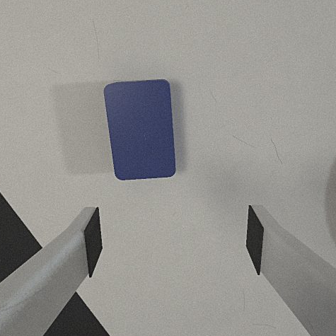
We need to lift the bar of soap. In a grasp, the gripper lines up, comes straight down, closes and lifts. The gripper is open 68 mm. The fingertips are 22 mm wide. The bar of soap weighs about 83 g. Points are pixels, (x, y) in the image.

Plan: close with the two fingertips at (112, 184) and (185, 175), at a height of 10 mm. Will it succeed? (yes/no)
no
